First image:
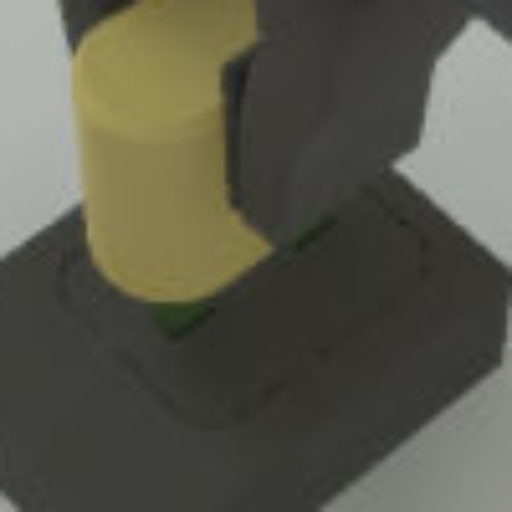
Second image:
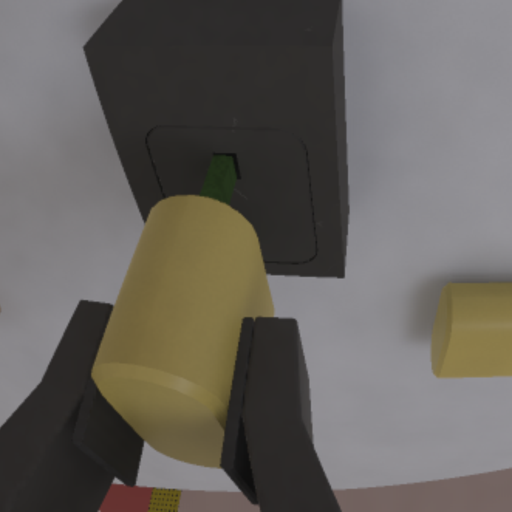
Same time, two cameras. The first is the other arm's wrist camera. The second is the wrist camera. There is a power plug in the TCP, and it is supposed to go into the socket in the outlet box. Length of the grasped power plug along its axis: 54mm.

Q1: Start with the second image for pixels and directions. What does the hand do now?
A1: It's lined up and straight, so push it straight in.
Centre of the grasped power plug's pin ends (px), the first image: (242, 270)
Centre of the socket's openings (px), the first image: (244, 268)
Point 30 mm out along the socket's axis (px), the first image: (241, 133)
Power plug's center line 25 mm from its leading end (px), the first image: (239, 159)
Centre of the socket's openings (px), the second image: (235, 202)
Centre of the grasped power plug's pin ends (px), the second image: (234, 201)
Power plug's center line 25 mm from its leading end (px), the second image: (209, 294)
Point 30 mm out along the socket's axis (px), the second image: (205, 316)
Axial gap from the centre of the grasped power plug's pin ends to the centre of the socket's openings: 0.2 mm
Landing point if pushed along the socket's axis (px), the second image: (234, 201)
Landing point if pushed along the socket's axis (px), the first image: (242, 270)
